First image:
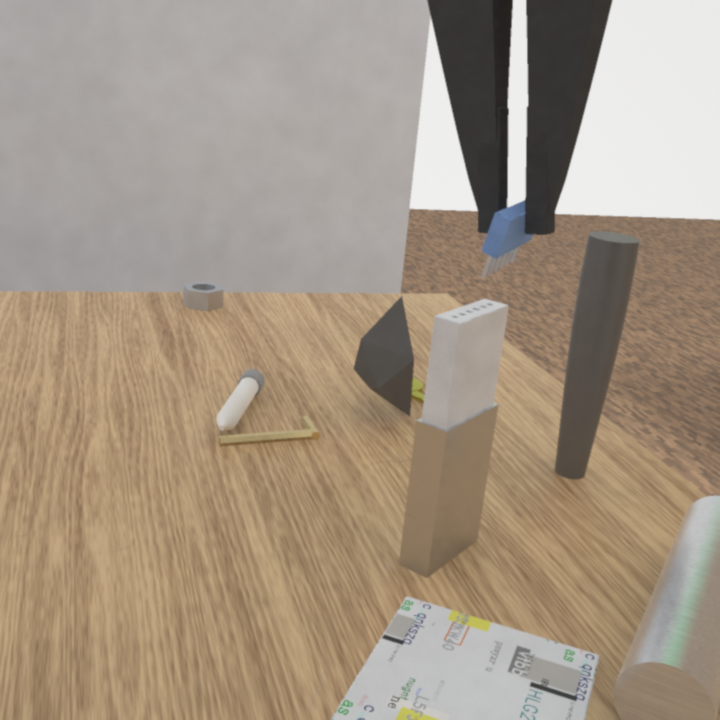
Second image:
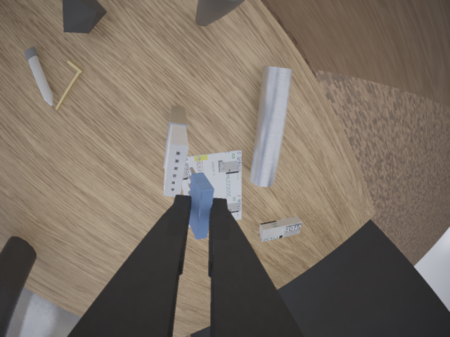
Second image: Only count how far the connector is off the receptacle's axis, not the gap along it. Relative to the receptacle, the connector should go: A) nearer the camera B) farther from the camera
A
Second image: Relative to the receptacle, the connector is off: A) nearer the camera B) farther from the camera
B
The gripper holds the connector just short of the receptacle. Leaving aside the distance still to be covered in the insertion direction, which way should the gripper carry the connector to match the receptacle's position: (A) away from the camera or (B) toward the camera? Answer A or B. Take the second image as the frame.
B
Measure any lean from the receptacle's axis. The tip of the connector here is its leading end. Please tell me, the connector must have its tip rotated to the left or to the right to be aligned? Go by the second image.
To the right.
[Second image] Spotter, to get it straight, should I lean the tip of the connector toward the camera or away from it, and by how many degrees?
Away from the camera, 5°
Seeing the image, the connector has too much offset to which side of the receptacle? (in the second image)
The right
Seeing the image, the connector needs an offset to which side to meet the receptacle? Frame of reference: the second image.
The left
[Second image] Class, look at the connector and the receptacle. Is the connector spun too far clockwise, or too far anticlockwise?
anticlockwise
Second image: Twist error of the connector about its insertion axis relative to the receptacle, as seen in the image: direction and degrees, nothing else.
counterclockwise 6°
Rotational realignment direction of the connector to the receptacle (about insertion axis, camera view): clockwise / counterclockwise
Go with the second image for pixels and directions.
clockwise
